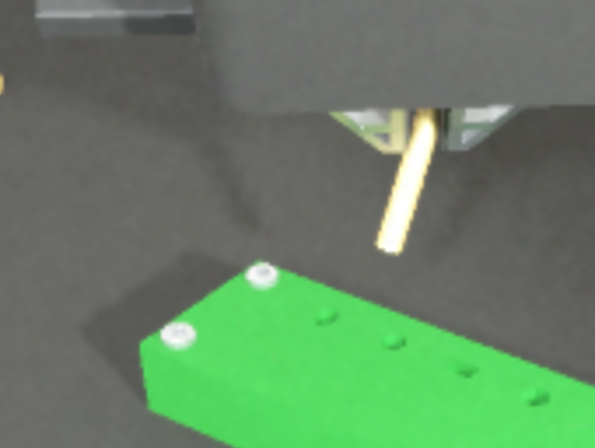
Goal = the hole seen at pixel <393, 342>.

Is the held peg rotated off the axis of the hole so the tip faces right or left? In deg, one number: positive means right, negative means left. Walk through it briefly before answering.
Tip at (388, 248)
20 mm back along its center line: (418, 149)
If it were straight, that would be at (385, 155)
The difference has a component of 33.9 px right
At about 5.23 px/mm, that's 33.9 / 5.23 = 6.5 mm
Its back end leans asin(6.5 / 20) = 19° that way, so its tip points left
Answer: -19

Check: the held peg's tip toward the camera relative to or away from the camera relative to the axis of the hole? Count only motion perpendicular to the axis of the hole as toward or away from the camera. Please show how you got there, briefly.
Tip at (388, 248), hole at (393, 342)
Gap along the axis ≈ 14.2 mm
Pushed straight in, it lands at (390, 309)
Its miss has a component of 33.1 px away from the camera
Scale that way ≈ 2.78 px/mm
Offset = 33.1 / 2.78 = 11.9 mm
Answer: away

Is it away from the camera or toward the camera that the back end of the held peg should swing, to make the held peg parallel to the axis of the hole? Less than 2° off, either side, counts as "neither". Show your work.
If it were straight, the held peg would be seen about 59° from end-on
It's seen about 79° from end-on
Its back end leans 79 - 59 = 20° away from the camera, so its tip points toward the camera
Answer: toward
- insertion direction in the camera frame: [-0.01, 0.74, 0.68]
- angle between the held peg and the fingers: 51°
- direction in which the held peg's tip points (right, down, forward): [-0.31, 0.88, 0.36]
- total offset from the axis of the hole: 11.9 mm
